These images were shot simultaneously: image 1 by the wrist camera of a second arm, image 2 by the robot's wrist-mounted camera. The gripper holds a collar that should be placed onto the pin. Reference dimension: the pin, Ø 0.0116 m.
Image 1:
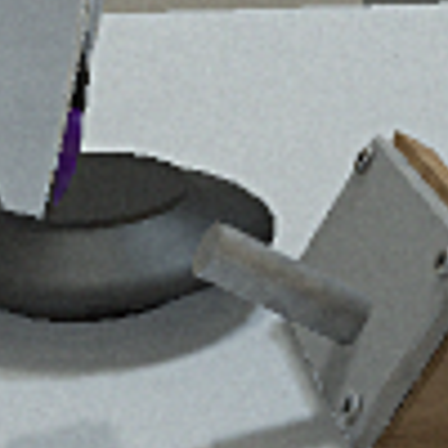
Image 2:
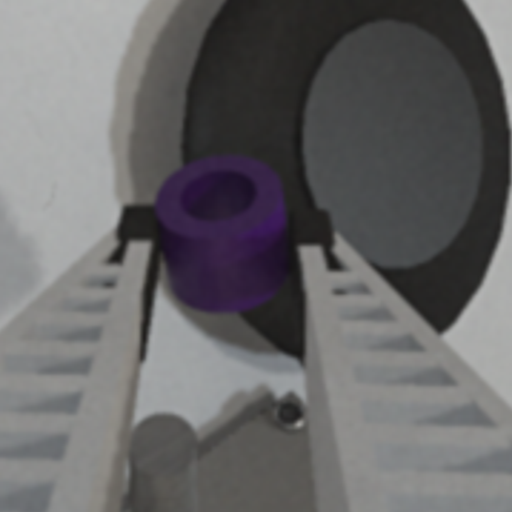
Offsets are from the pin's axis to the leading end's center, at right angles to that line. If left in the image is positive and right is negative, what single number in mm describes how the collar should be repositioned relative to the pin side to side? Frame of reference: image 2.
+11 mm
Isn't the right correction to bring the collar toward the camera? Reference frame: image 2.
Yes
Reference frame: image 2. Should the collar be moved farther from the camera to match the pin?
No
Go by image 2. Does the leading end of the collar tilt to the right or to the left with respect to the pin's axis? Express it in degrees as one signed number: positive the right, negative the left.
8
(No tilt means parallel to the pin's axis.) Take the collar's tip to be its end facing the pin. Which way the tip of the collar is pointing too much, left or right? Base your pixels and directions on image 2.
It points too much to the right.
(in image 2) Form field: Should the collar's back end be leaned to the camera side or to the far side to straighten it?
The back end should be leaned 5° to the camera side.
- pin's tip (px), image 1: [206, 248]
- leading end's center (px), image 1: [66, 158]
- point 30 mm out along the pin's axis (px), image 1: [74, 184]
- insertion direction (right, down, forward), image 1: [0.88, 0.42, 0.24]
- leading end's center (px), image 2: [228, 267]
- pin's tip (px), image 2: [163, 444]
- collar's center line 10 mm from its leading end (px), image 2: [221, 216]
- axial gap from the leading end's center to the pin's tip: 31 mm
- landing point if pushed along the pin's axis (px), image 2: [225, 405]
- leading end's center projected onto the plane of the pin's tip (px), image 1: [199, 223]
